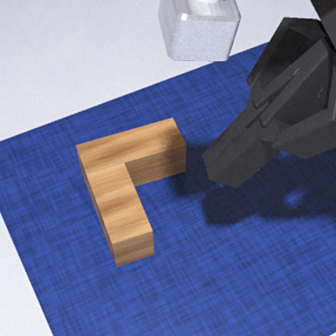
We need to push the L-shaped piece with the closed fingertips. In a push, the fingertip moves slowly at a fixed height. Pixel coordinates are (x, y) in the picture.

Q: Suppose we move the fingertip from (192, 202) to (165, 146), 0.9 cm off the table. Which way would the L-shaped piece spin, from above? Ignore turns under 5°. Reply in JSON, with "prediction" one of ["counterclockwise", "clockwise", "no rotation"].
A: {"prediction": "counterclockwise"}
